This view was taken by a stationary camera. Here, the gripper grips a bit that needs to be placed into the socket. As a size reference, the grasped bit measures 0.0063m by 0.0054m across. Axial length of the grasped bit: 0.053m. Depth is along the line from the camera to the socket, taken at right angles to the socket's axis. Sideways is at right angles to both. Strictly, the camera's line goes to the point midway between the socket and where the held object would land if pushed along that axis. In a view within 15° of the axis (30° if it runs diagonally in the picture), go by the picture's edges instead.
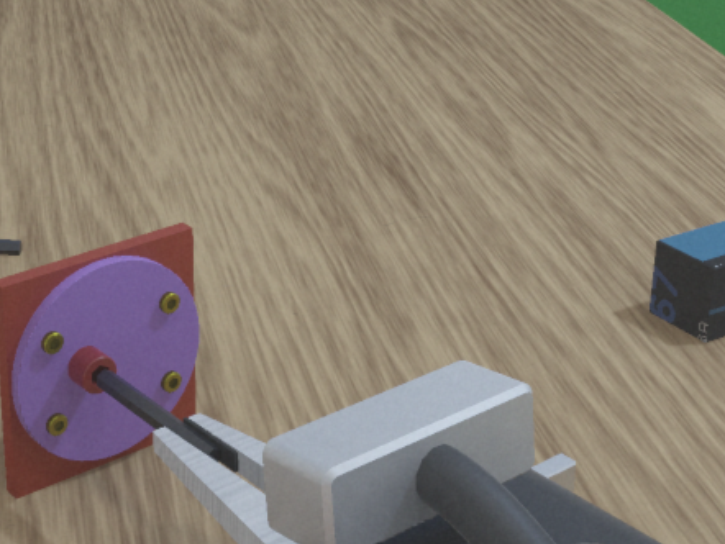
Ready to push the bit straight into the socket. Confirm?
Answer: Yes. It's lined up and straight, so slide it straight in.
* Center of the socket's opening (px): x=100, y=375
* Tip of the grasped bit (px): x=103, y=377
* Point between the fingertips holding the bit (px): x=174, y=430
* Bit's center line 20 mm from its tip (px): x=142, y=406
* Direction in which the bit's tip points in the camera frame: [-0.60, -0.31, 0.74]
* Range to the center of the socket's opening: 47.7 cm
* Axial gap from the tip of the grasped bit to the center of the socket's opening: 1.6 mm
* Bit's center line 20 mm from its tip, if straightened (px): x=142, y=405
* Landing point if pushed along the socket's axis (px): x=100, y=375
